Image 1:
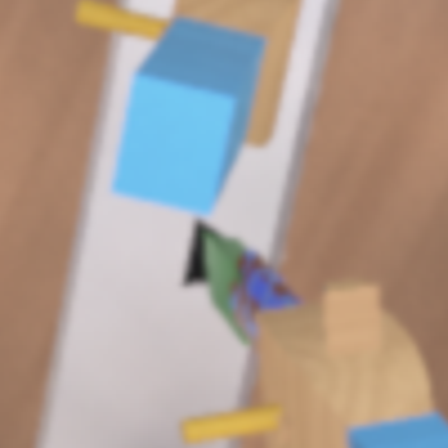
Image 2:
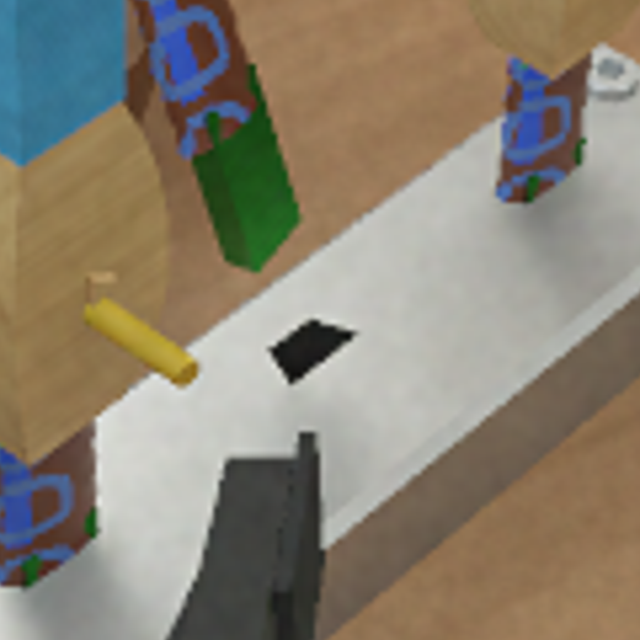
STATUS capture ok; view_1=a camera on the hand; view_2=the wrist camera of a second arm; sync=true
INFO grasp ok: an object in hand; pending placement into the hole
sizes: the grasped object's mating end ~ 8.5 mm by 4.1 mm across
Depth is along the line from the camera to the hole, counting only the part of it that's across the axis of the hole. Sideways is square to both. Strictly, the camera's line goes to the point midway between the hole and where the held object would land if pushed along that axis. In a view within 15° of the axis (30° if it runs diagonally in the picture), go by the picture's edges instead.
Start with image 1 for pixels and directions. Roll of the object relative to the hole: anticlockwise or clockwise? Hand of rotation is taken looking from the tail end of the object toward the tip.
Anticlockwise

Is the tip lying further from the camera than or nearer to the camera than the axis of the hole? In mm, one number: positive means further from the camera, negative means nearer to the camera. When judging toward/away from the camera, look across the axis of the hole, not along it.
-4.1

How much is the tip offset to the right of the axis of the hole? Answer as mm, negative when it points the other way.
2.1

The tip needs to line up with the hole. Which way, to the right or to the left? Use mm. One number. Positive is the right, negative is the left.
-2.1

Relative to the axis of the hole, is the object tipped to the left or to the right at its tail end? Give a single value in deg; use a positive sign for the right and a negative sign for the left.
21

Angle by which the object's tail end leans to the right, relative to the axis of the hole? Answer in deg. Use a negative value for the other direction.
21

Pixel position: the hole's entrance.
[206, 256]

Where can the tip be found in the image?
[223, 262]

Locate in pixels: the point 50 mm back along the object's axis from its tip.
[357, 426]

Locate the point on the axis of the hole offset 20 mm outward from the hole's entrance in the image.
[185, 304]

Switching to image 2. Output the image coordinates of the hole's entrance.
[307, 346]

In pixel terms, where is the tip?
[259, 247]

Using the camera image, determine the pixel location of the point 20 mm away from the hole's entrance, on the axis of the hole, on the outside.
[316, 180]

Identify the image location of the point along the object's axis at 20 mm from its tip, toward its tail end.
[194, 43]

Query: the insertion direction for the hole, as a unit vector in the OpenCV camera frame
[-0.08, 0.68, 0.72]

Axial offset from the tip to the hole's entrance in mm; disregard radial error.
12.8 mm

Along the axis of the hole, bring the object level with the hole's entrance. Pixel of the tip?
[255, 352]

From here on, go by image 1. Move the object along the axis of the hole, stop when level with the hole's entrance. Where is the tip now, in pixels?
[235, 233]
